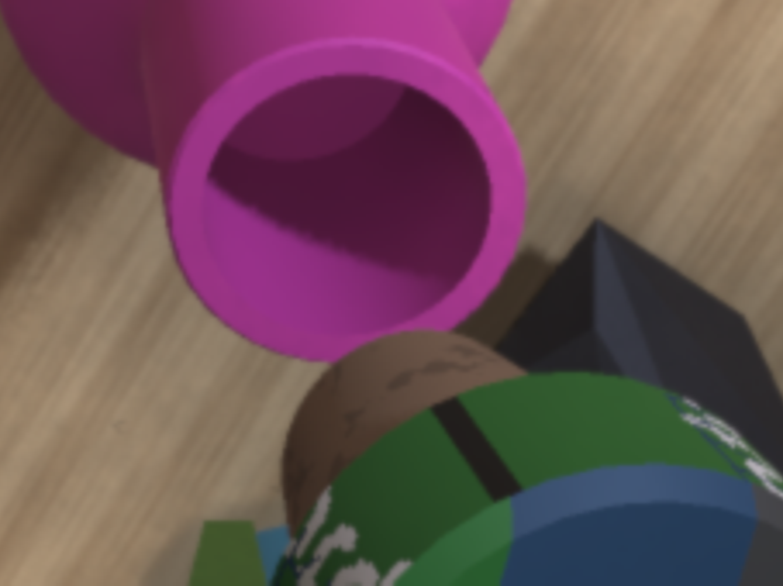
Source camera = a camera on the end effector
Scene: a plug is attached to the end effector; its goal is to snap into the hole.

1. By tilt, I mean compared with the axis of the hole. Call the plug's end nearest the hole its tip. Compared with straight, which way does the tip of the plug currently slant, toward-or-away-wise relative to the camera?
Away from the camera

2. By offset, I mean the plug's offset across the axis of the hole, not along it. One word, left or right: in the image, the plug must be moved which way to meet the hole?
right

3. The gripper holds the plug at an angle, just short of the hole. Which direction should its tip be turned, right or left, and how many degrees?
Right, 10 degrees
